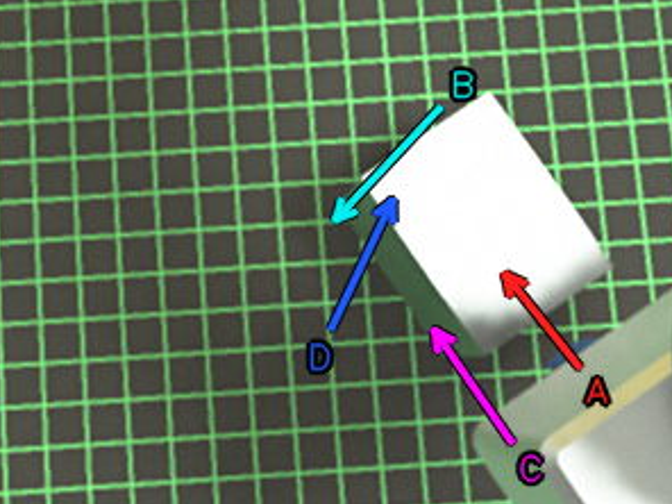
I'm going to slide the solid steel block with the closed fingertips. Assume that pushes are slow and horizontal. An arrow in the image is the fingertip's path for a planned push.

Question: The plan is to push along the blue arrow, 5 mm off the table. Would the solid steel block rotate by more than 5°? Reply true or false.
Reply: true
